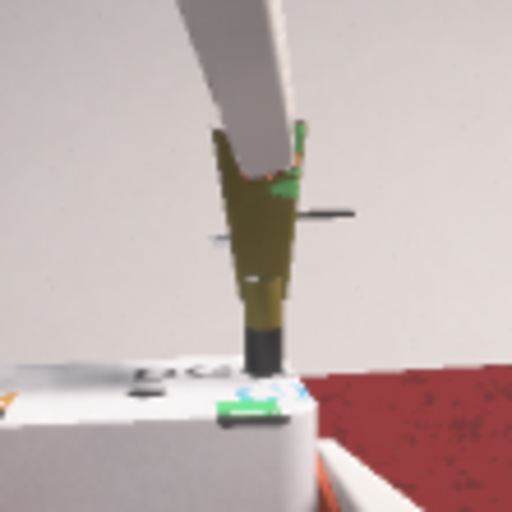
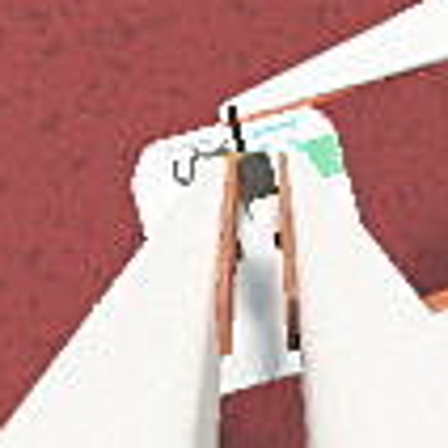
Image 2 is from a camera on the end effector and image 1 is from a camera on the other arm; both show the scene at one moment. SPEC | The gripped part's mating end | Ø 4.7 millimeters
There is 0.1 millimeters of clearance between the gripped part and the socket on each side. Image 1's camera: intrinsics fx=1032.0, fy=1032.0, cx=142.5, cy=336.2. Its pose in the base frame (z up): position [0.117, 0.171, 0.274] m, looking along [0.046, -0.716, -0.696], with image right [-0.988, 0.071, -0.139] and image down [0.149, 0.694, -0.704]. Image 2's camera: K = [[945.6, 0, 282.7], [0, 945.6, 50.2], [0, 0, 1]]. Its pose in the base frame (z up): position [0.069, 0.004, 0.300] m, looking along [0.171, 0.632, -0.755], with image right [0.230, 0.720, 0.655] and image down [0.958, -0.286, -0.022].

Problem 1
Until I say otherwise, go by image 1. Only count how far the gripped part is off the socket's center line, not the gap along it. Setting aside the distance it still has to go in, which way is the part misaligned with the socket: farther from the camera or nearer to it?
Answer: Farther

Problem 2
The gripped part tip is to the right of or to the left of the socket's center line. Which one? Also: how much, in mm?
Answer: 14 mm right

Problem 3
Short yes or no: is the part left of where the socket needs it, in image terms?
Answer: No

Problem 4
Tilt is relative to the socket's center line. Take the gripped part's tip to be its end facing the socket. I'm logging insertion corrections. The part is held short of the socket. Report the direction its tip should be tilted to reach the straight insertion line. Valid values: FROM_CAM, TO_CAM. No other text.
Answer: TO_CAM

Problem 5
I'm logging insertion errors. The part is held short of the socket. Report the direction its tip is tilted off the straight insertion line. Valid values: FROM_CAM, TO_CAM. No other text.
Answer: FROM_CAM
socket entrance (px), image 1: (146, 393)
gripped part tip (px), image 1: (265, 371)
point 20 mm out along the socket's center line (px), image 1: (138, 218)
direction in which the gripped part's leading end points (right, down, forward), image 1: [0.06, 0.96, 0.29]
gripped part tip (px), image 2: (226, 162)
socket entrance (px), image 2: (287, 237)
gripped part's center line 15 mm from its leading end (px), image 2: (243, 176)
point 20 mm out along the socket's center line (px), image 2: (302, 271)
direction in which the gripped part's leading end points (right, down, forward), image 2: [-0.22, -0.02, 0.98]
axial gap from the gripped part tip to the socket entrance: 1 mm
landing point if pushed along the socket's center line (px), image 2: (225, 161)
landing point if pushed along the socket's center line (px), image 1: (265, 377)

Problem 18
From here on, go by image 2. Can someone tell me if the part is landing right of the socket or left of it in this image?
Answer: It's landing left of it.

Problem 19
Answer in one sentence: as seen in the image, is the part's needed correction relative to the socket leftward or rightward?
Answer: Its needed correction is rightward.
